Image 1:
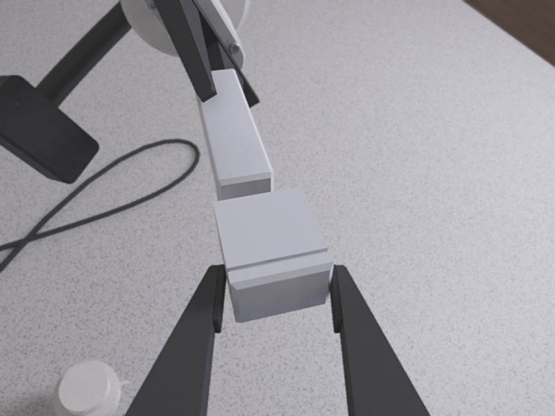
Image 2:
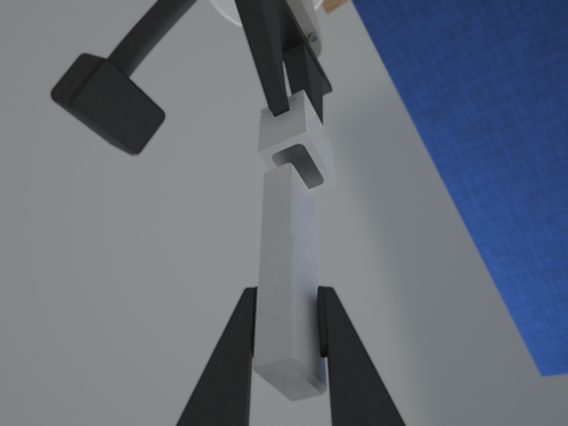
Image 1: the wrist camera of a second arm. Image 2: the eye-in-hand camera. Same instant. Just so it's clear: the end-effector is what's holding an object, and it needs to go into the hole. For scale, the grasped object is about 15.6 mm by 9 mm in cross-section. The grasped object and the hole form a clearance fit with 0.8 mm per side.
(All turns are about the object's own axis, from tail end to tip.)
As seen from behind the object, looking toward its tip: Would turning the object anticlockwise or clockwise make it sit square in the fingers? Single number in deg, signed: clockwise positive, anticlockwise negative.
27
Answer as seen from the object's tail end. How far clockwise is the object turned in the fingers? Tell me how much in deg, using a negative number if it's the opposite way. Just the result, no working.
-27
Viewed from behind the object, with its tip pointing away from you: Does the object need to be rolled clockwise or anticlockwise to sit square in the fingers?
clockwise
